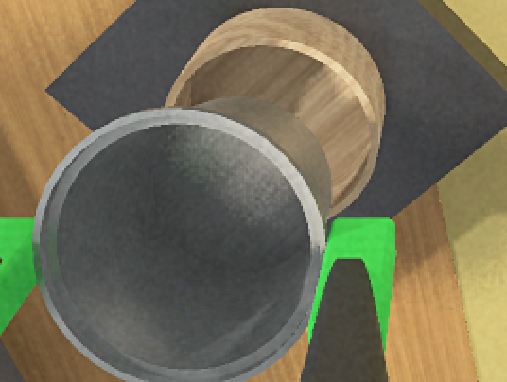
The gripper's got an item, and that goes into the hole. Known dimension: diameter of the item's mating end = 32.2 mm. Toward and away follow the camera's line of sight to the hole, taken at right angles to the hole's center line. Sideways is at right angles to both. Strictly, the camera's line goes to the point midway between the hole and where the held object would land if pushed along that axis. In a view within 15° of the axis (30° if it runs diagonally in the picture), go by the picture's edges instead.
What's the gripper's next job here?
Swing the item's rear end 7 deg right and 14 deg away from the camera, pivoting on its leading end. Shift the item 2.5 mm toward the camera. Then guide it straight in.
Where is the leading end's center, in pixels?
[240, 186]
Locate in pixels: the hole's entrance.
[270, 138]
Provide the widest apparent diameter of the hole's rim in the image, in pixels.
201
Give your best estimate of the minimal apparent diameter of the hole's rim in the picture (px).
174
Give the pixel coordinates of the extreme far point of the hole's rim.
[238, 215]
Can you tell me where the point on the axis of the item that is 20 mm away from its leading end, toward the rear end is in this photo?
[209, 221]
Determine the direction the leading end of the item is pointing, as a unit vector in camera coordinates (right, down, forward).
[0.01, -0.13, 0.99]
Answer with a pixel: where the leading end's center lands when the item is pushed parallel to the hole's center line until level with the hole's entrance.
[258, 145]
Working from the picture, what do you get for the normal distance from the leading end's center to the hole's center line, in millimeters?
3.0
